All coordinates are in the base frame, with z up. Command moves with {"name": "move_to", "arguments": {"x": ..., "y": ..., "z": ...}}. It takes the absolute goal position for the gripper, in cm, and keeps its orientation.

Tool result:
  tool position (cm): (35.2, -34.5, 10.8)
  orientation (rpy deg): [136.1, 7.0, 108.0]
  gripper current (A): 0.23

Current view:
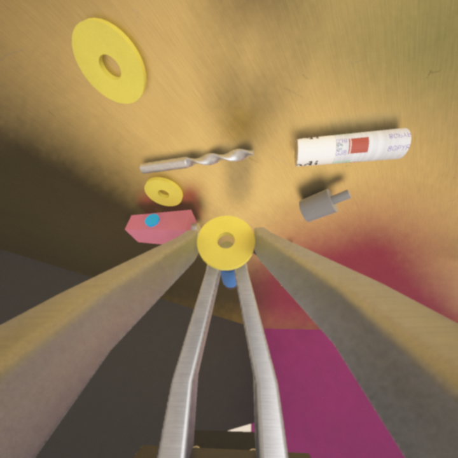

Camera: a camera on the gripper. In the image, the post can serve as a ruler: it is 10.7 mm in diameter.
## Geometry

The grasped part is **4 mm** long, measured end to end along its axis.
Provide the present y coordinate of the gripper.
-34.5 cm
